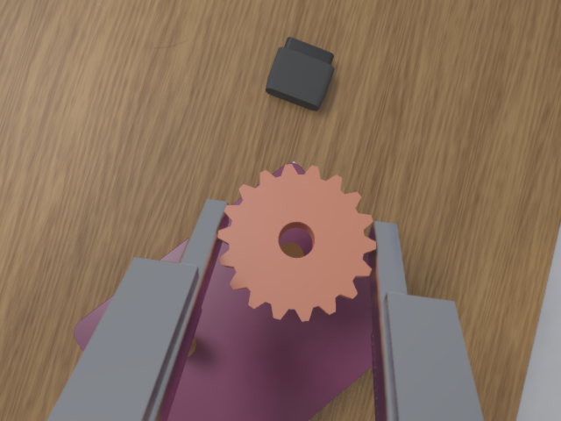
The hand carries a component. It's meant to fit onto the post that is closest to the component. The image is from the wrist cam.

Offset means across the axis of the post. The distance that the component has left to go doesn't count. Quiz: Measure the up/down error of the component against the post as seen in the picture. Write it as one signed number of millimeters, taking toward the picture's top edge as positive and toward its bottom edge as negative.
+2.1 mm

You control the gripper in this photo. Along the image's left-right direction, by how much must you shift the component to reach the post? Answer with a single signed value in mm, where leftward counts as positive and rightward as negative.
+2.1 mm

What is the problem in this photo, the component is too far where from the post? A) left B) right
B
